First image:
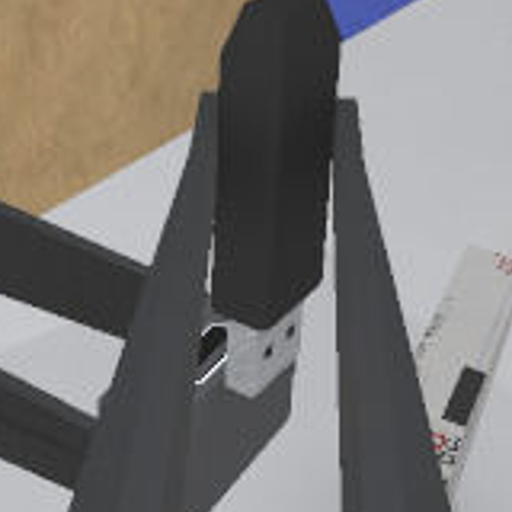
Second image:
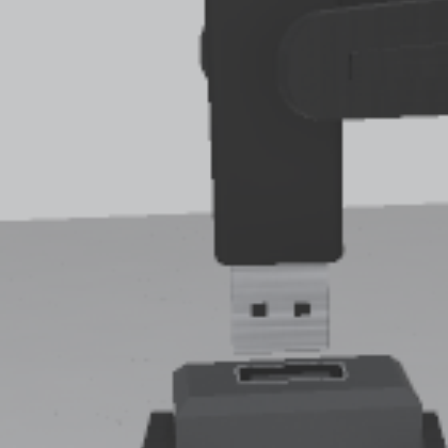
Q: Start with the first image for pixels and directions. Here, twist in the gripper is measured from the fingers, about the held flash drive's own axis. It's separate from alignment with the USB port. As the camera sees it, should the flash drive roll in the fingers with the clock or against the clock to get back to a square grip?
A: against the clock
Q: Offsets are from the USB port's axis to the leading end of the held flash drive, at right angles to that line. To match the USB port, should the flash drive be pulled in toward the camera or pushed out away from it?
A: Pushed out
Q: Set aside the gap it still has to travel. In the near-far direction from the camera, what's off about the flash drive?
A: It's too near the camera.
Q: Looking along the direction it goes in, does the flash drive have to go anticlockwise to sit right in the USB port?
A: Yes
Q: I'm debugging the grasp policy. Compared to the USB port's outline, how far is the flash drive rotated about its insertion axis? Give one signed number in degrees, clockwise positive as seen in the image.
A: 3.5°
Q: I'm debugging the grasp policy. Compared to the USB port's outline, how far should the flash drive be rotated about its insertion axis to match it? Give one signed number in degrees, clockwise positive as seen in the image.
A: -3.5°
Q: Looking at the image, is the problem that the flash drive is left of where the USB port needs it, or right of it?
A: It's right of it.
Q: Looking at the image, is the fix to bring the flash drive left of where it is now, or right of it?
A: The fix is to bring it left.
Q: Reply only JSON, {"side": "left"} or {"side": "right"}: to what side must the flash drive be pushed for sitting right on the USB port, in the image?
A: {"side": "left"}
